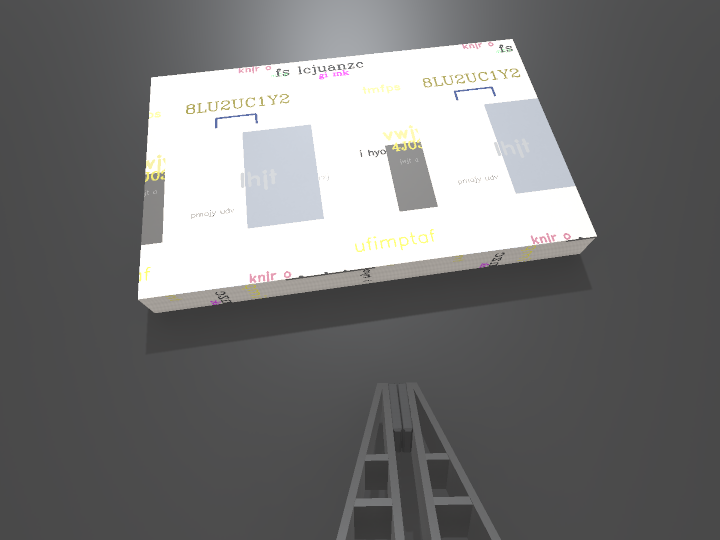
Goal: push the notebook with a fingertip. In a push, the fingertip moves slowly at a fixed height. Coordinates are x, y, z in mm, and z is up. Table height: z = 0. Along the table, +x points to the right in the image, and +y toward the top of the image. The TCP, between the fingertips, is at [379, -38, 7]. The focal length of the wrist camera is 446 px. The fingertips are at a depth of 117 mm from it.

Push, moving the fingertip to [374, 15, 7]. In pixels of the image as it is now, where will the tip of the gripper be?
[373, 222]

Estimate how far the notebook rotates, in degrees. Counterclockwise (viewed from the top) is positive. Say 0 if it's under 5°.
0

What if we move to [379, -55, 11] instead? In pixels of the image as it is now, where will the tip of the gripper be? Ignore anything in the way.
[400, 467]
